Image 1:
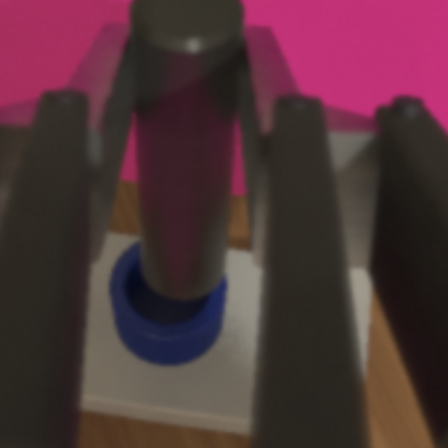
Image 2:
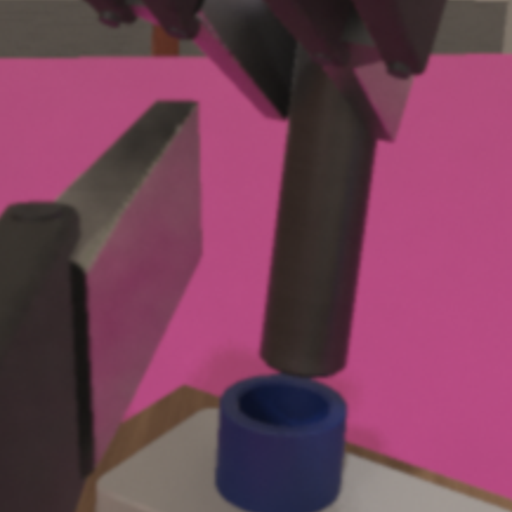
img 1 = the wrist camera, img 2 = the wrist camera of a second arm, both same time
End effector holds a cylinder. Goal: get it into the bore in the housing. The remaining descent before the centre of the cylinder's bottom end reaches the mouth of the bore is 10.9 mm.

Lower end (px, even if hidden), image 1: [183, 266]
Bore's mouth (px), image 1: [168, 283]
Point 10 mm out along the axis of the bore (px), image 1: [167, 267]
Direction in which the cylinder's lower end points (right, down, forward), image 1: [0.05, 0.73, 0.68]
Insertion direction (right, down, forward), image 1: [0.06, 0.65, 0.76]
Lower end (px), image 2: [302, 364]
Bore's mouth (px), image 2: [284, 402]
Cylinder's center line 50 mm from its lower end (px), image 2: [329, 154]
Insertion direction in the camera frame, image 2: [-0.07, 0.96, 0.28]
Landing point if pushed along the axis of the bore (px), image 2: [298, 406]
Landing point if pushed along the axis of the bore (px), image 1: [183, 284]

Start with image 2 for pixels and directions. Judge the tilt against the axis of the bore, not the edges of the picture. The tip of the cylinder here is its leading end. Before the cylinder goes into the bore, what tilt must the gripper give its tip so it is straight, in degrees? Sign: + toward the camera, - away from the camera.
-7°

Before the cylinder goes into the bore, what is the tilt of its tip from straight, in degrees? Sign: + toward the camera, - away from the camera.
+7°

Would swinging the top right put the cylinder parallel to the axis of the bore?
No

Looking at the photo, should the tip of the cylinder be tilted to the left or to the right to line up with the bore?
To the right.

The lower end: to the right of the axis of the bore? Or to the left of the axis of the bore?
Right

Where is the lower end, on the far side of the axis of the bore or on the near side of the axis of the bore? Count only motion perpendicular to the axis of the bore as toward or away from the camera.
Near side
